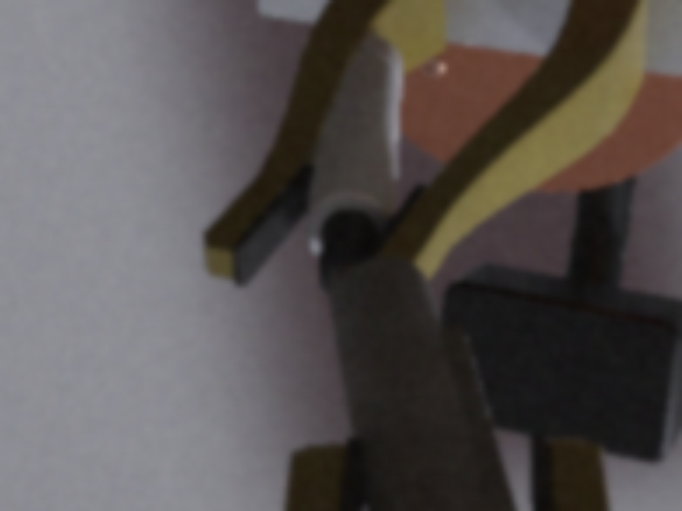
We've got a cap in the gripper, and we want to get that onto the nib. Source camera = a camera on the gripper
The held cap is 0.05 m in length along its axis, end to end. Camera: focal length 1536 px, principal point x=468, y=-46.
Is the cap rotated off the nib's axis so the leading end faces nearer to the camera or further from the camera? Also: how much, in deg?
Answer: 4° nearer
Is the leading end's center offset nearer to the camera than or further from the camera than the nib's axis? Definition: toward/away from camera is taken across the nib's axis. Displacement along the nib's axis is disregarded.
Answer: Nearer
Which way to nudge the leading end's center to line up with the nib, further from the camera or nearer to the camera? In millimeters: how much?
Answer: 13.3 mm further
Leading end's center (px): x=380, y=297
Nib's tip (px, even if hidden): x=341, y=311
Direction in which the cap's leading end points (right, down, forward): [-0.19, -0.44, 0.88]
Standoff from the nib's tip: 15.8 mm
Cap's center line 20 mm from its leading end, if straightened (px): x=374, y=411
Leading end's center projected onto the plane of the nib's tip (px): x=384, y=223
